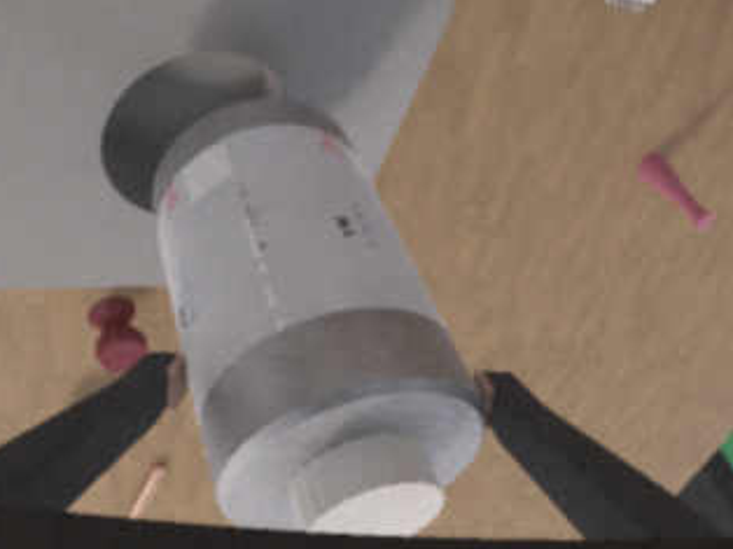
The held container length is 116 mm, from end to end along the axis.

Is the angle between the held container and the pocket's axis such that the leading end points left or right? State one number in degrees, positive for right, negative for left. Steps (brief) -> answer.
Leading end at (254, 183)
50 mm back along its center line: (295, 299)
If it were straight, that would be at (312, 295)
The difference has a component of 16.4 px left
At about 3.83 px/mm, that's 16.4 / 3.83 = 4.3 mm
Its rear end leans asin(4.3 / 50) = 5° that way, so its leading end points right
So: +5
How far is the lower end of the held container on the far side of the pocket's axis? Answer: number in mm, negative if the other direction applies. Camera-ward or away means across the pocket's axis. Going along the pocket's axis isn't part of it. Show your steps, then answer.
Leading end at (254, 183), pocket at (198, 139)
Gap along the axis ≈ 26.3 mm
Pushed straight in, it lands at (230, 136)
Its miss has a component of 11.8 px away from the camera
Scale that way ≈ 2.4 px/mm
Offset = 11.8 / 2.4 = 4.9 mm
So: +4.9
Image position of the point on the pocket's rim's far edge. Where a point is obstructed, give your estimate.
(231, 204)
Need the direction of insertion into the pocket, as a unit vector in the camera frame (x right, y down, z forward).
[-0.36, -0.74, 0.56]
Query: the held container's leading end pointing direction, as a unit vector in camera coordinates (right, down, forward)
[-0.28, -0.76, 0.59]
